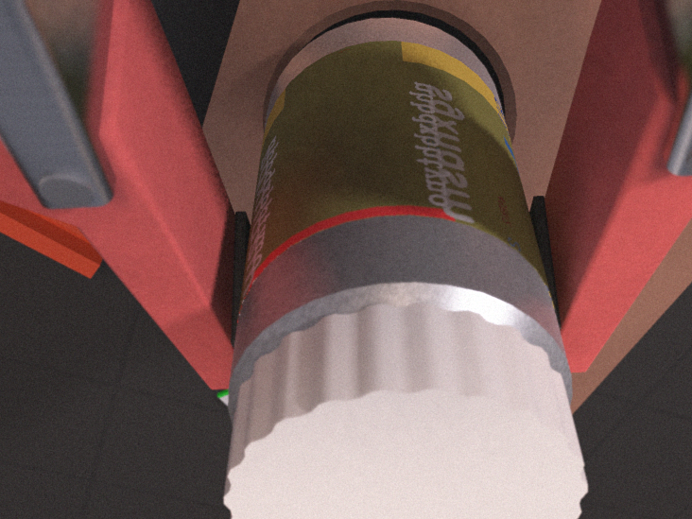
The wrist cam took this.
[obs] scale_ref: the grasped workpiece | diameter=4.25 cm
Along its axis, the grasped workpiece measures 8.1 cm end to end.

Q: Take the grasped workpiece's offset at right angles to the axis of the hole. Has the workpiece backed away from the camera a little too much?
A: No
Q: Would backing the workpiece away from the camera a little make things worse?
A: No
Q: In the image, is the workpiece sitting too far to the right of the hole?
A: No
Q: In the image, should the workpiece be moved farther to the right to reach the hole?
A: Yes
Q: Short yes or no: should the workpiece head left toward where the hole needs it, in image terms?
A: No
